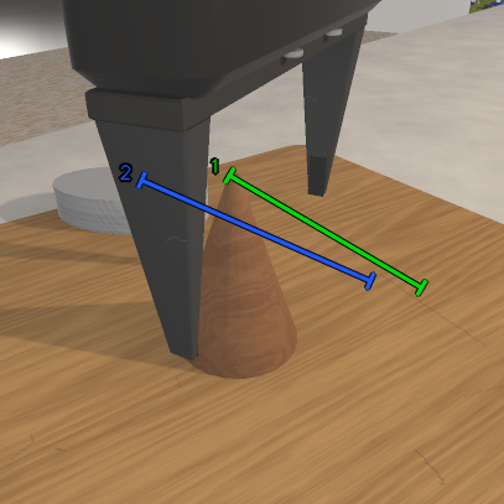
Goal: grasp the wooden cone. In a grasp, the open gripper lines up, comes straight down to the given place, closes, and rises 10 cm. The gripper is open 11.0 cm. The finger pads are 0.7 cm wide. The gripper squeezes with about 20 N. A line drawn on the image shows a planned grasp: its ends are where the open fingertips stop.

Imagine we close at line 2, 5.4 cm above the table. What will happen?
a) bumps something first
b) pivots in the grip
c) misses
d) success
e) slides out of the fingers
d
